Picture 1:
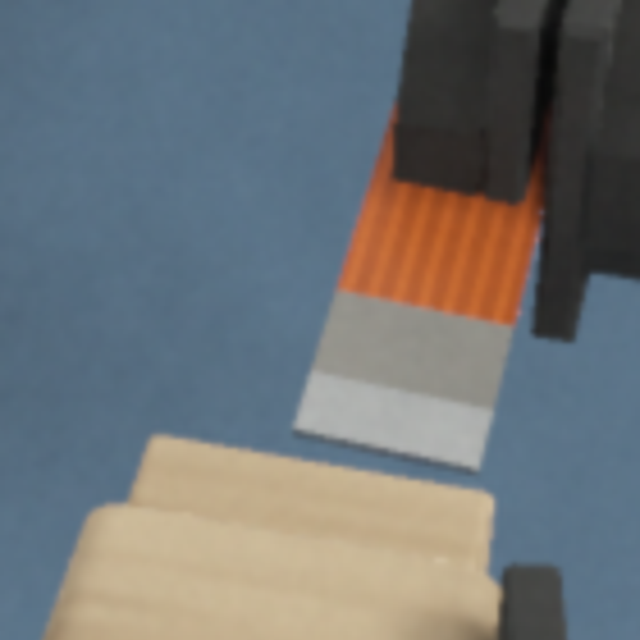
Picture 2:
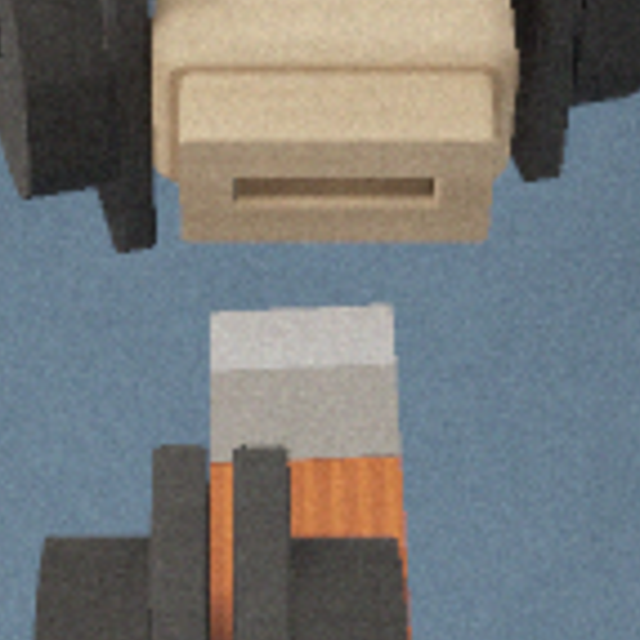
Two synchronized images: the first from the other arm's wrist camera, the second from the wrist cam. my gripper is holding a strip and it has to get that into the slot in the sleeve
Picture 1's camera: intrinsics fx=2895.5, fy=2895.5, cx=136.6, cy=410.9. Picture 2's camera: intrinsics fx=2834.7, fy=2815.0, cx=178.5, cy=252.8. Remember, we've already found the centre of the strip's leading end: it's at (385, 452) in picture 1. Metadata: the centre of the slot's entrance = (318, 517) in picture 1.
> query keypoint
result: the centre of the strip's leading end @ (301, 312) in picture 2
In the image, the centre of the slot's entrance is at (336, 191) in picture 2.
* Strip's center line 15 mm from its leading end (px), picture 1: (442, 246)
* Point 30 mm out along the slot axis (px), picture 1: (438, 108)
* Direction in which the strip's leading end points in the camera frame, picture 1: [-0.26, 0.71, -0.65]
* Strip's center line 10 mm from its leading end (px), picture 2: (305, 462)
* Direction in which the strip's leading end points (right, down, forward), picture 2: [0.01, -0.72, 0.69]
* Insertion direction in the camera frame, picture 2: [0.01, -0.72, 0.69]
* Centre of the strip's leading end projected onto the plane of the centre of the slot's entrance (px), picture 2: (298, 220)
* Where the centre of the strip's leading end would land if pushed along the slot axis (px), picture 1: (356, 553)
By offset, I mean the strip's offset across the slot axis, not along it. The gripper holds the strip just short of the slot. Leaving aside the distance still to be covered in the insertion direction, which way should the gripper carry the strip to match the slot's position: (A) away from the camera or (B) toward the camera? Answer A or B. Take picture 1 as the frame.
B
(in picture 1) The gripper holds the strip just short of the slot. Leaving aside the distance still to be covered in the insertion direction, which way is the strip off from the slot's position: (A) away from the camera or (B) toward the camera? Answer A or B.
A
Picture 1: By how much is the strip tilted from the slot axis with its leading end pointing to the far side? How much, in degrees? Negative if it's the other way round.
0
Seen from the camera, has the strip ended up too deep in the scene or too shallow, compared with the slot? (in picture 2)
Too deep
